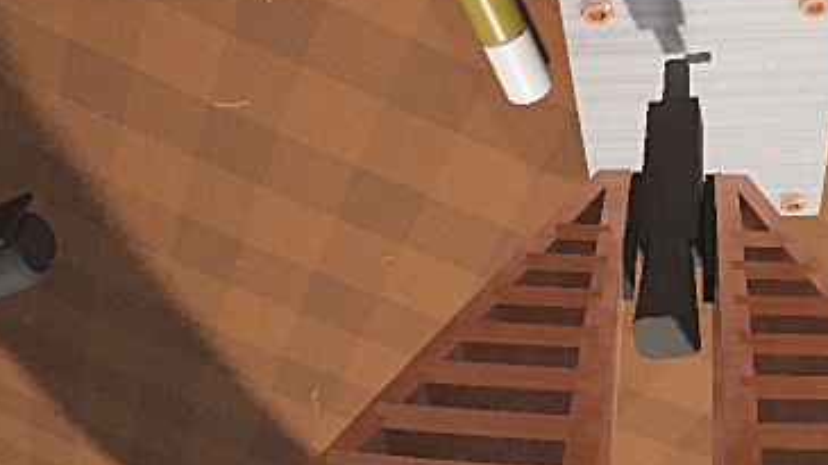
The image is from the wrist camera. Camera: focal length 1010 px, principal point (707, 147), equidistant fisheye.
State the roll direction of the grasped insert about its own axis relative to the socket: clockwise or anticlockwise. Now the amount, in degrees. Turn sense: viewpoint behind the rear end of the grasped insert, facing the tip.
Unclear from this view: probably between 6° clockwise and 29° anticlockwise. A closer look or another angle would help.

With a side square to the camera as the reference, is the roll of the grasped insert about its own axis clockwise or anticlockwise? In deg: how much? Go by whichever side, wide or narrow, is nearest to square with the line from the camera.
Can't tell exactly from this view: somewhere between 5° clockwise and 30° anticlockwise. I'd look again from closer, or from another side.

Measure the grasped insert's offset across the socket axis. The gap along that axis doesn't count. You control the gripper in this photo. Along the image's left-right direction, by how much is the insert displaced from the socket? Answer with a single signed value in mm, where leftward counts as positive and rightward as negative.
+3.2 mm

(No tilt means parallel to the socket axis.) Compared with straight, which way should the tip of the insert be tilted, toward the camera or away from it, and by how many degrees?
Toward the camera, 19°

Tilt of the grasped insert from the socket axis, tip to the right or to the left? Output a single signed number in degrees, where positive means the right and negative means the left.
+2

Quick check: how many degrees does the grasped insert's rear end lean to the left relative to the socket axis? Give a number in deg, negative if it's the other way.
+2

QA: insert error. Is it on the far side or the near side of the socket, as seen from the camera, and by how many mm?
Near side, 1.2 mm

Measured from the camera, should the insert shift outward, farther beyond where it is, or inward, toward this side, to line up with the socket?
Outward

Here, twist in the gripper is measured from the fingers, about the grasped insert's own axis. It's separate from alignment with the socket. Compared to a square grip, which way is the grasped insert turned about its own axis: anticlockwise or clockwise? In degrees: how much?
Hard to tell from this view: somewhere between 5° anticlockwise and 40° anticlockwise. A closer look or another angle would help.

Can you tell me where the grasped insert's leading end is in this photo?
(677, 62)

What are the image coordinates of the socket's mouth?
(697, 57)

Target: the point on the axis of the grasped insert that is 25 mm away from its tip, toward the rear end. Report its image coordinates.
(673, 155)

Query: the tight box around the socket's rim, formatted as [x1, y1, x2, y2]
[684, 52, 711, 63]

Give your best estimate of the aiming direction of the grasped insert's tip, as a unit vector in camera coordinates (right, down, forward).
[0.00, -0.57, 0.82]

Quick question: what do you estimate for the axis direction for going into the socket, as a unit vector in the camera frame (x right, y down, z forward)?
[-0.04, -0.81, 0.59]

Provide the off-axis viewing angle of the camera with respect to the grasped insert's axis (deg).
30°

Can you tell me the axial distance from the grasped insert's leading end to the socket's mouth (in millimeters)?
1.8 mm

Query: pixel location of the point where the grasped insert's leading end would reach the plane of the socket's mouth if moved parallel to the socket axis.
(677, 53)

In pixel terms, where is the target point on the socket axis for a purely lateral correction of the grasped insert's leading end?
(698, 66)

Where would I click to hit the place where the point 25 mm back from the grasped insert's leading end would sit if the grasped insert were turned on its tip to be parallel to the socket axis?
(681, 197)
